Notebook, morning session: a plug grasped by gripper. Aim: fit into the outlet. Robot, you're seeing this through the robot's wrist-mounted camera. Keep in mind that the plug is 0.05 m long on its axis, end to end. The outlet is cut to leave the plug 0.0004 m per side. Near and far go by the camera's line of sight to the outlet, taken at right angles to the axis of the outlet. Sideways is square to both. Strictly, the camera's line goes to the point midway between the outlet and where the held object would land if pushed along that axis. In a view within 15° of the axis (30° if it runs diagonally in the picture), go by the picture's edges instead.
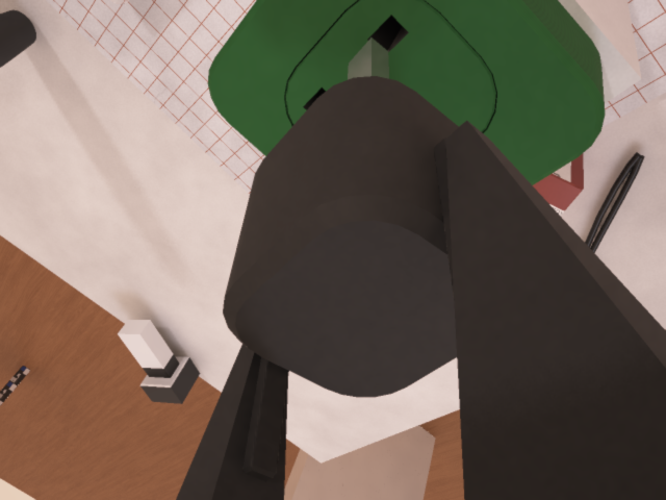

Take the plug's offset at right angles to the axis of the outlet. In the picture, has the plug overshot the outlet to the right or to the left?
It has overshot to the left.
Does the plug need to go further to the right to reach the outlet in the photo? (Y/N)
Y
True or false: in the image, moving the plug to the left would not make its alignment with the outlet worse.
False
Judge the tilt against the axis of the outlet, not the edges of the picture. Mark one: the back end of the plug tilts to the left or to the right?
right
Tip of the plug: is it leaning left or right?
Left.
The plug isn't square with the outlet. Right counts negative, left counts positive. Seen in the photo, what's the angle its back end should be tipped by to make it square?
14.2°
